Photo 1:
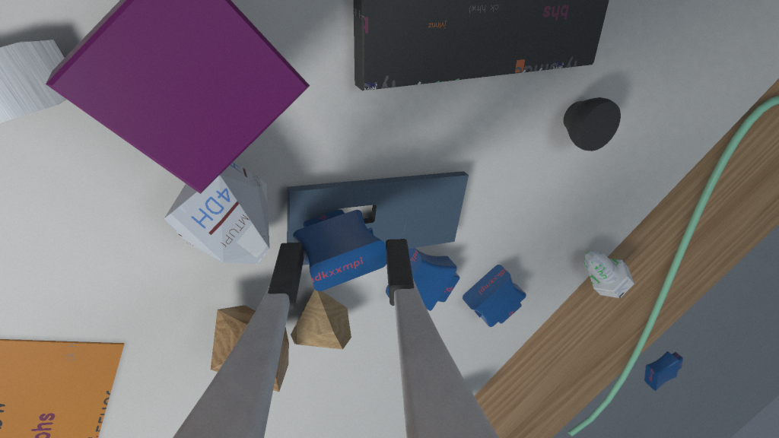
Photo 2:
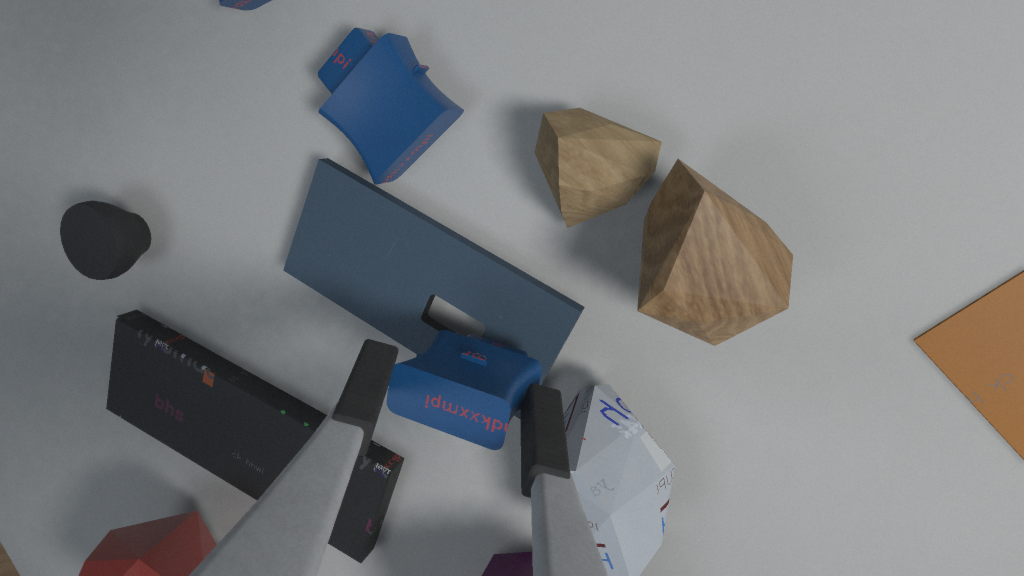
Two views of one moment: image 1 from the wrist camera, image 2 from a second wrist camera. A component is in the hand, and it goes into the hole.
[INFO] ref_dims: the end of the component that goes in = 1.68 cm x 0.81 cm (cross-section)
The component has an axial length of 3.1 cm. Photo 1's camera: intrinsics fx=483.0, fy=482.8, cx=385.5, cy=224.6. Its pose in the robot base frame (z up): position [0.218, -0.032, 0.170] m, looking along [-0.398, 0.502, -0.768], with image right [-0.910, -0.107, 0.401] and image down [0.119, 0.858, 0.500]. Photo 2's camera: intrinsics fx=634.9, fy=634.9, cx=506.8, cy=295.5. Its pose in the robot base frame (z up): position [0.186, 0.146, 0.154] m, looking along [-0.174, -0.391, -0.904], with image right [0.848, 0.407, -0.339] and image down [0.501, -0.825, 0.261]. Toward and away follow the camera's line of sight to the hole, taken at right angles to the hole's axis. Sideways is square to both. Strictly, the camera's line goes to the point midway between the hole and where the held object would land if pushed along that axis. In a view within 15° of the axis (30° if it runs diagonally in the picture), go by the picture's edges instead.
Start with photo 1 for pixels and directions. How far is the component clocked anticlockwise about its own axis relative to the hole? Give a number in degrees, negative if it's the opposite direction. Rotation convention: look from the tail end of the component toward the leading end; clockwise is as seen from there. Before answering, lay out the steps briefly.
Across its leading end, its midline runs from (305, 229) to (342, 216)
Matched to the hole, that would run from (304, 225) to (343, 220)
So it's rolled about 14° anticlockwise
So: 14
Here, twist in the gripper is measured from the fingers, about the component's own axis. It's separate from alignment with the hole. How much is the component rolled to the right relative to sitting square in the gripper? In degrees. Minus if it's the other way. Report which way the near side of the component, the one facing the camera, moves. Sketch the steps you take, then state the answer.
Across its leading end, its midline runs from (305, 229) to (342, 216)
Square in the fingers, that would run from (304, 227) to (343, 218)
So it's rolled about 7° to the left
So: -7
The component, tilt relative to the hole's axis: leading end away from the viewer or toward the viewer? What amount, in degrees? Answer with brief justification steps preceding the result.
Leading end at (324, 223)
30 mm back along its center line: (349, 264)
If it were straight, that would be at (349, 264)
The difference has a component of 0.4 px toward the viewer
At about 2.12 px/mm, that's 0.4 / 2.12 = 0.2 mm
Its tail end leans asin(0.2 / 30) = 0° that way
So: 0°
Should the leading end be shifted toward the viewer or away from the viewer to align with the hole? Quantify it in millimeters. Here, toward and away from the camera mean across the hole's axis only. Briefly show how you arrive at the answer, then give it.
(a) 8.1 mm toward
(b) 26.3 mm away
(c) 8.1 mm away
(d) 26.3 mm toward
Photo 1: leading end at (324, 223), hole at (356, 215)
Photo 2: leading end at (496, 356), hole at (452, 322)
Let g be the gap along the axis, d the offset away from photo 1's camera, and s the offset to the right in photo 1
s ≈ -12.6 mm
In photo 1 it looks -5.3 mm out along the axis: 0.6 g + 0.8 d + 0.04 s = -5.3
In photo 2 it looks -4.1 mm out along the axis: 0.51 g - 0.45 d + 0.73 s = -4.1
Solving: g = 2.8 mm, d = -8.1 mm
So: c
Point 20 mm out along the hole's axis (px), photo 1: (374, 240)
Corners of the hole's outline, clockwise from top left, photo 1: (337, 208), (376, 204), (374, 222), (336, 227)
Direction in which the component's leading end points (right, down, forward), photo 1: [-0.39, -0.50, 0.77]
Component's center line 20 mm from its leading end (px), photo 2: (465, 386)
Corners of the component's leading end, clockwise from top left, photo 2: (470, 333), (527, 352), (522, 378), (465, 360)
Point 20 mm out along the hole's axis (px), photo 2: (417, 347)
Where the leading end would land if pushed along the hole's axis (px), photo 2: (499, 352)
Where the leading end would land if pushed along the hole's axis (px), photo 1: (322, 219)
